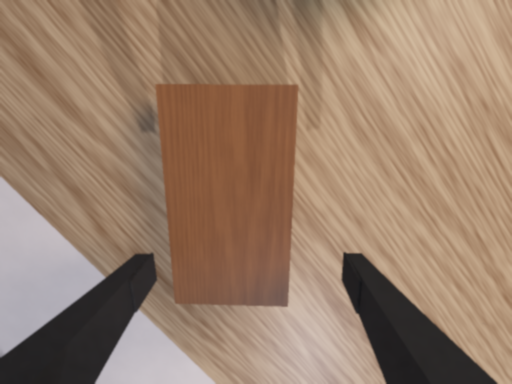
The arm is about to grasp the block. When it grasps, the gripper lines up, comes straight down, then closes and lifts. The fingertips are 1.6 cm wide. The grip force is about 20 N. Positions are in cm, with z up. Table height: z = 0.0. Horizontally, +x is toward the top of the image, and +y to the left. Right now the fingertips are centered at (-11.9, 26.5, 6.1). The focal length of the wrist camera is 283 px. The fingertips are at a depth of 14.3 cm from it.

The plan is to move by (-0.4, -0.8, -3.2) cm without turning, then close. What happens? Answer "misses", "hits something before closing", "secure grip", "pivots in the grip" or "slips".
hits something before closing
